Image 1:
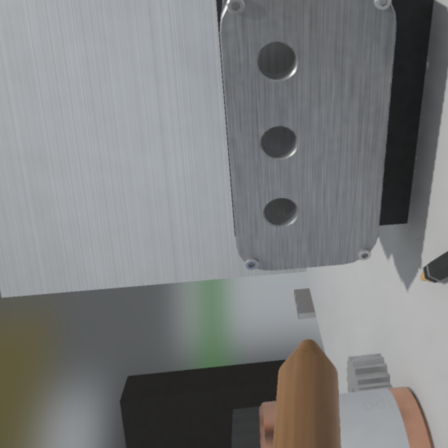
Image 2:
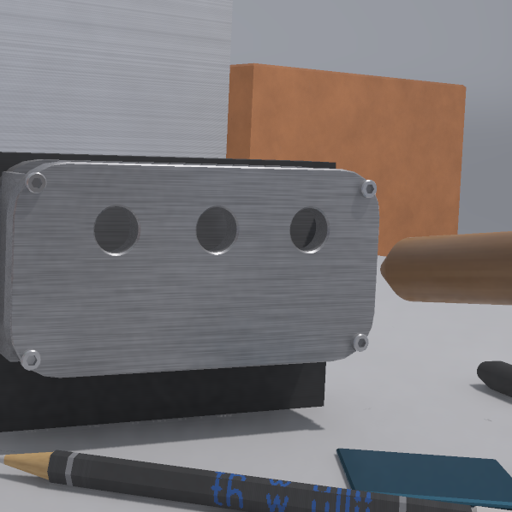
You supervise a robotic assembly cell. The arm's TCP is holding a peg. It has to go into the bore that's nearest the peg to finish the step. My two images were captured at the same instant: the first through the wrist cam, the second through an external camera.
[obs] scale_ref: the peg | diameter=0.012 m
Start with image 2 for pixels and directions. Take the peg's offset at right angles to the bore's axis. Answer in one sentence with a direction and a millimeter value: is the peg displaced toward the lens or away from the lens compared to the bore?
It is displaced 5.8 mm toward the lens.

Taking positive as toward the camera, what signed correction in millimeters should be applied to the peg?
-5.8 mm

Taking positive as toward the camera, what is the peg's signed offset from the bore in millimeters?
+5.8 mm

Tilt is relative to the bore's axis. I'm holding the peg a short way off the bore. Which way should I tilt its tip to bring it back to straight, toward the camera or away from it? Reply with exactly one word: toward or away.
toward

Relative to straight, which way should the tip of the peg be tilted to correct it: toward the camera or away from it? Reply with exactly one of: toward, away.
toward

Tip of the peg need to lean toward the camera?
Yes

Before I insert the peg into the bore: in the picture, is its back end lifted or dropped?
Lifted

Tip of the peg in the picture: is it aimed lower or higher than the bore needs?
lower
